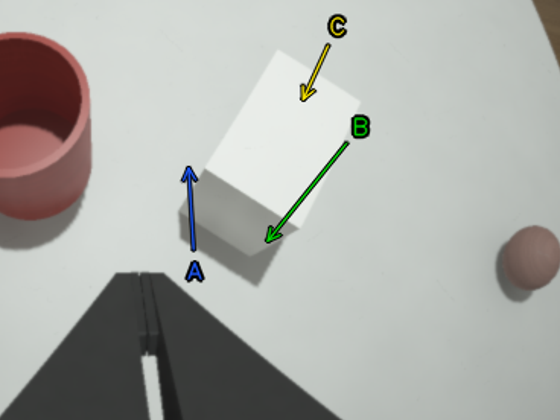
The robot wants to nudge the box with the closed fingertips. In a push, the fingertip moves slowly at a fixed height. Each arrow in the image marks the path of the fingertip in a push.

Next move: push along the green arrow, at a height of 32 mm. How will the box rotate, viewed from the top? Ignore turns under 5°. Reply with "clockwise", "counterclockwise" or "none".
clockwise
